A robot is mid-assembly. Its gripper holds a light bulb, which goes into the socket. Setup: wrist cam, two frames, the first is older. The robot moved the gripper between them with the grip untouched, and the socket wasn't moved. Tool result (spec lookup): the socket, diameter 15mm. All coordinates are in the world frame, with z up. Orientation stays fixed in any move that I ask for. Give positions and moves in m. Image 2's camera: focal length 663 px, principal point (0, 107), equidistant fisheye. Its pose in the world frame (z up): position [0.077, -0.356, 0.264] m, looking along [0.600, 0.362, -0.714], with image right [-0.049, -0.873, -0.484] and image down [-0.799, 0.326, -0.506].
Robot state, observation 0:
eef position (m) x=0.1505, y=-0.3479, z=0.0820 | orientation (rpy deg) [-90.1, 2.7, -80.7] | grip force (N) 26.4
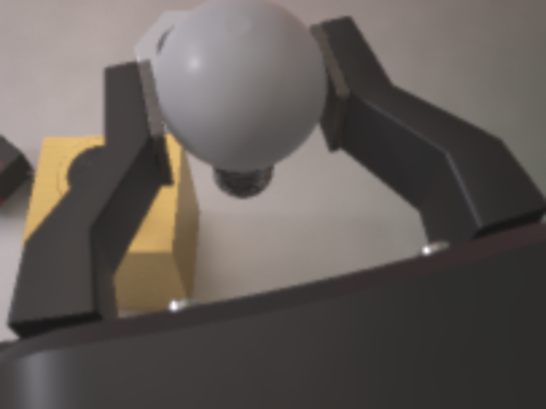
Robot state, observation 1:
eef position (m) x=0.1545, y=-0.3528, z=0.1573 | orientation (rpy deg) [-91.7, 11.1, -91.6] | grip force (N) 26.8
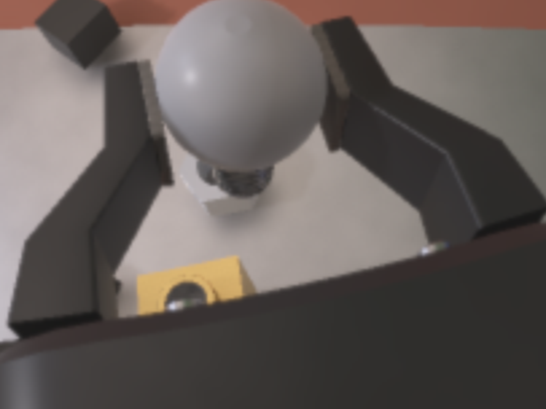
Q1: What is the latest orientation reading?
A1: [-91.7, 11.1, -91.6]
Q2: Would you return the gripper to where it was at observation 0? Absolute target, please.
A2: x=0.1505, y=-0.3479, z=0.0820
